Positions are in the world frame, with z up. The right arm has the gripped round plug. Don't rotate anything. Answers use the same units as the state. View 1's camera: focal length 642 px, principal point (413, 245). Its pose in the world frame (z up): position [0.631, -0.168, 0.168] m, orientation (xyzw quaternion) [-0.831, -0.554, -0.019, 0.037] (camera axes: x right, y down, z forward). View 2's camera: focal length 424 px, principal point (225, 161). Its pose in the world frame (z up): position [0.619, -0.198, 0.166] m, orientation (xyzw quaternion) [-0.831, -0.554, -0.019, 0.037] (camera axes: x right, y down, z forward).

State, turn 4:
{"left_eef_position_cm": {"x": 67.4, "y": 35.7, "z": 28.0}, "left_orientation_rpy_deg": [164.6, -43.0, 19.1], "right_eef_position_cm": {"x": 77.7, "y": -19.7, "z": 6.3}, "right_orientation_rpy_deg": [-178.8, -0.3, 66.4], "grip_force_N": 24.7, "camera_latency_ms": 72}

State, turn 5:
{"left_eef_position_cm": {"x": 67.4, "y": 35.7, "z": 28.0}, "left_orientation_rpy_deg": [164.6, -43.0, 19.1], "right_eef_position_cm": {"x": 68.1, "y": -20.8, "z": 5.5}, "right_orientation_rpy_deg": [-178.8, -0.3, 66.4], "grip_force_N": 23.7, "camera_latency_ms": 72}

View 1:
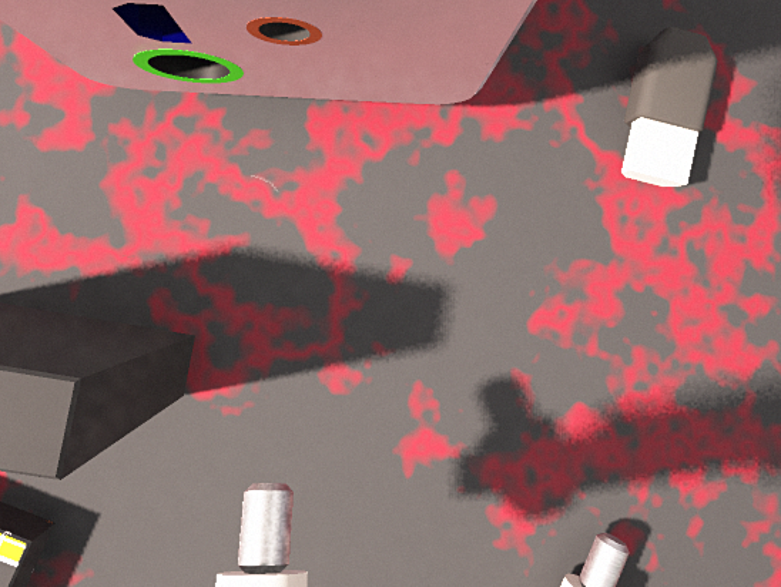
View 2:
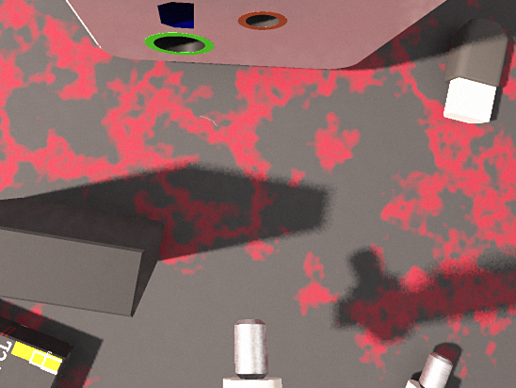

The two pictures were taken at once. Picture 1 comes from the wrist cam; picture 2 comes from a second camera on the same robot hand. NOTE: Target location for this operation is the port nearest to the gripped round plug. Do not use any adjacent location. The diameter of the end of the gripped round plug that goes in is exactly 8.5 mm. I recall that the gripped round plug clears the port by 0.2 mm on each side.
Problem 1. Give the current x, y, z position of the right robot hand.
{"x": 68.1, "y": -20.8, "z": 5.5}
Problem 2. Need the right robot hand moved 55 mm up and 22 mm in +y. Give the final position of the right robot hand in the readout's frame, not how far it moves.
{"x": 68.1, "y": -18.6, "z": 11.0}
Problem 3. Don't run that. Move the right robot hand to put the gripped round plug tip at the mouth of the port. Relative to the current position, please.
{"x": -7.2, "y": 3.3, "z": 0.6}
